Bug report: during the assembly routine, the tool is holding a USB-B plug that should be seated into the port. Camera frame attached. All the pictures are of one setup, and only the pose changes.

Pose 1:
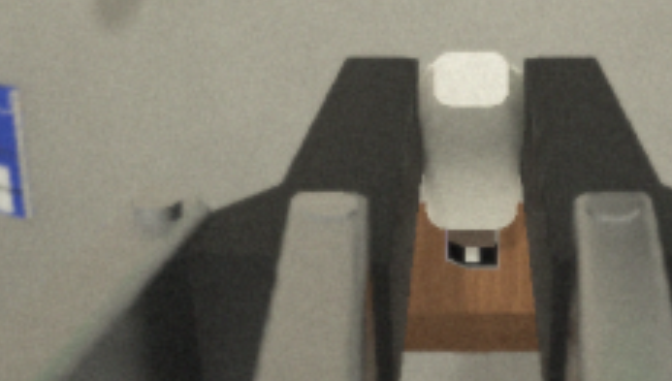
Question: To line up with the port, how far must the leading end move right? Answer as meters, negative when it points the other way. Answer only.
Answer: 0.0001

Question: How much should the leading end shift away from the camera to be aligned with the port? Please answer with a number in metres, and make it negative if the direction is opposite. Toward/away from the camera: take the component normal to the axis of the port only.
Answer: -0.0001

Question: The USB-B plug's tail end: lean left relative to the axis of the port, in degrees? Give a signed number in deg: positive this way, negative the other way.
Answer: 0

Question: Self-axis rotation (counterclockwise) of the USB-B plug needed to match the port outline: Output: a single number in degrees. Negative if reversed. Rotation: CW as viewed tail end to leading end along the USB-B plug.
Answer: 0

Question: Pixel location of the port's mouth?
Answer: (472, 241)

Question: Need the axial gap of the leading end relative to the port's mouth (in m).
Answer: 0.0080

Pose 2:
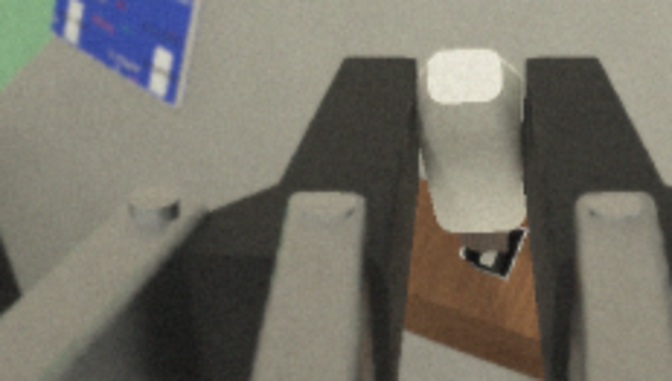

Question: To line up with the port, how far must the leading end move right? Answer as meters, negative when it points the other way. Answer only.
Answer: 0.0011

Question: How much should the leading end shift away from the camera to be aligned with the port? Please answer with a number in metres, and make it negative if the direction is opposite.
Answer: -0.0010

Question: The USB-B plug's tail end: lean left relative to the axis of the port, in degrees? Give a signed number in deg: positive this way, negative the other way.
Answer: 2

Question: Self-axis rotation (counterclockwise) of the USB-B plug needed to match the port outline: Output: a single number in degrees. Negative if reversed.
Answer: -22

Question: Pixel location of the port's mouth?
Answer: (492, 245)

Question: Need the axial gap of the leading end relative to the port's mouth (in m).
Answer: 0.0049

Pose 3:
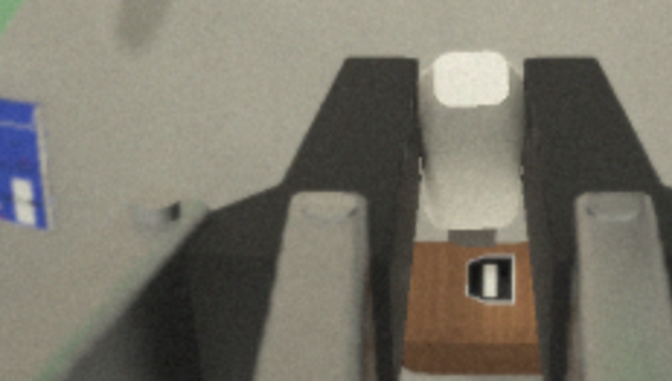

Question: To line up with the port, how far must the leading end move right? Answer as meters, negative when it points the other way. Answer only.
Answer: 0.0035

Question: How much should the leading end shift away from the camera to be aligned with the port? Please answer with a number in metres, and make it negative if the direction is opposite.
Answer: 0.0002

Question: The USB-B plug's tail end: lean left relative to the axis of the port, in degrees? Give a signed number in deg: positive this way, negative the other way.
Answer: 0

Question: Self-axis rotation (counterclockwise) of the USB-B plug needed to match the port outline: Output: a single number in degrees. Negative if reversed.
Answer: -3

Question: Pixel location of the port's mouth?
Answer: (490, 278)

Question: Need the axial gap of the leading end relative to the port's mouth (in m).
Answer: 0.0287

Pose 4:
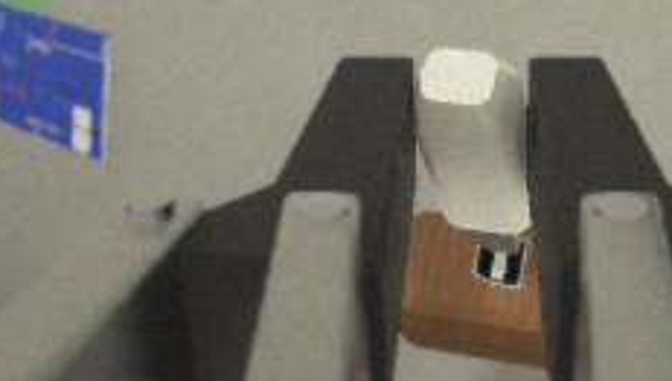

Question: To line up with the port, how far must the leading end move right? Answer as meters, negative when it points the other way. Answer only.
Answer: 0.0005

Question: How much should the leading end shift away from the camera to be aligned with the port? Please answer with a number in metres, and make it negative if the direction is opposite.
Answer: 0.0032

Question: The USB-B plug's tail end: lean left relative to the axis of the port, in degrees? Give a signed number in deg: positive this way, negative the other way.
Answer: 7

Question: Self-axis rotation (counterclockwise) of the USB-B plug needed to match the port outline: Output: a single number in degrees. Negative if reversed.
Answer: 0

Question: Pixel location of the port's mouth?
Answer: (499, 260)

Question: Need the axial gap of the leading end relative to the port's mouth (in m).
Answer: 0.0249

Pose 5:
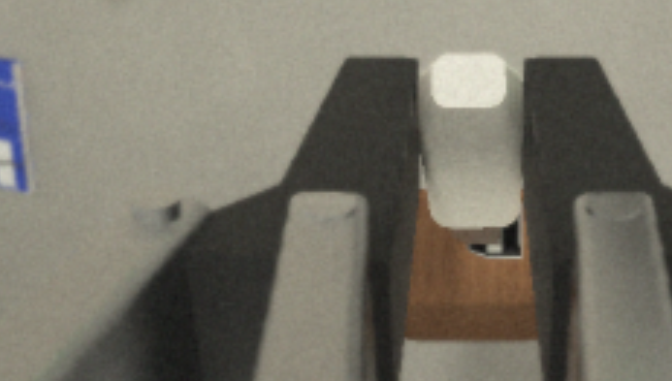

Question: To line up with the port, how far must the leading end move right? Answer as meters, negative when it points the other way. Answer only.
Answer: 0.0030

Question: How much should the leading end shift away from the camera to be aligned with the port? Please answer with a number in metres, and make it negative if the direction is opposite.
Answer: -0.0007

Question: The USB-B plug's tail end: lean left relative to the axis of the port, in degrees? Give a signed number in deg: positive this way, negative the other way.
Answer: 1

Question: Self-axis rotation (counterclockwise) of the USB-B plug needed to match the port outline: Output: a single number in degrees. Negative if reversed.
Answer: 0

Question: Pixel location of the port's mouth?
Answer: (494, 230)

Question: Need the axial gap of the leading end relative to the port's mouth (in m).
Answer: 0.0022

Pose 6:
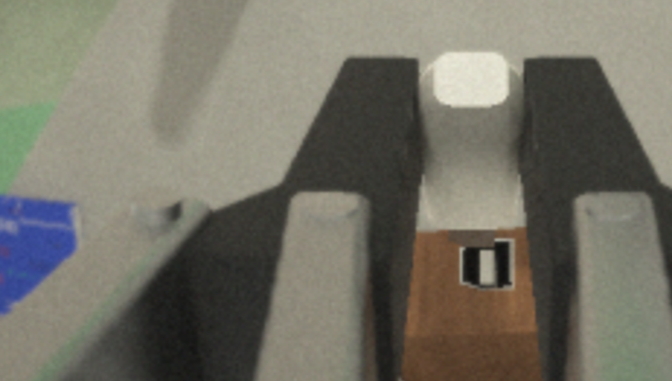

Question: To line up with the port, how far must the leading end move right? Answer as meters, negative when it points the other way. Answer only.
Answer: 0.0013

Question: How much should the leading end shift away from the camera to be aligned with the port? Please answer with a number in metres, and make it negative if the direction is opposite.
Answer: -0.0020

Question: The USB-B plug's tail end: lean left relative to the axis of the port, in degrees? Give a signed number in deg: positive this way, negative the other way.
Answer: -4

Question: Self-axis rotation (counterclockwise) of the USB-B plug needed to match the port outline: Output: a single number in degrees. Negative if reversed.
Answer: 0

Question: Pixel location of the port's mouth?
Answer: (486, 264)

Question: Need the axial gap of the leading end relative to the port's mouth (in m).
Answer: 0.0108

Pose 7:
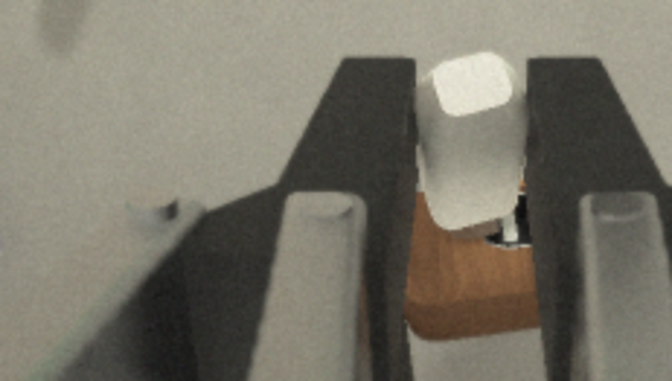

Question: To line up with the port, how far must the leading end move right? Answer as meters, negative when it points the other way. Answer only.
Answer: 0.0065

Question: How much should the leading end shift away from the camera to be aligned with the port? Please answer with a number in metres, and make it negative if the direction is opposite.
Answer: 0.0012

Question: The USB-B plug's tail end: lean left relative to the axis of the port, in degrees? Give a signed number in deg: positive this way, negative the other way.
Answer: 0

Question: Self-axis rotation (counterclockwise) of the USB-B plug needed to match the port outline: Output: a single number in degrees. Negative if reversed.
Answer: -8

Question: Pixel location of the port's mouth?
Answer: (508, 221)

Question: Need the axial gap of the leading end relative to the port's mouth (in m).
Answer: 0.0046

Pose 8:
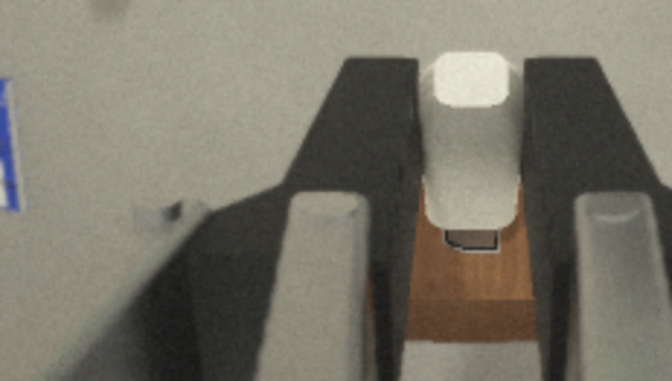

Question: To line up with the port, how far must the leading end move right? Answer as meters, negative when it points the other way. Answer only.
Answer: 0.0000

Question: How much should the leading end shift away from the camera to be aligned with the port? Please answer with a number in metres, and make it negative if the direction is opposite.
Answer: 0.0000

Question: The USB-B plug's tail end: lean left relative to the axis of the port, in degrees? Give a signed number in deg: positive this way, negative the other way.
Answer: 0

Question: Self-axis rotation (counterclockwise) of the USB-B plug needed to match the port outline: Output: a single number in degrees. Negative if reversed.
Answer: 0

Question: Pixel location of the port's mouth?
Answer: (471, 225)

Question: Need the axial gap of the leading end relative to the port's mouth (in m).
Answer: 0.0002
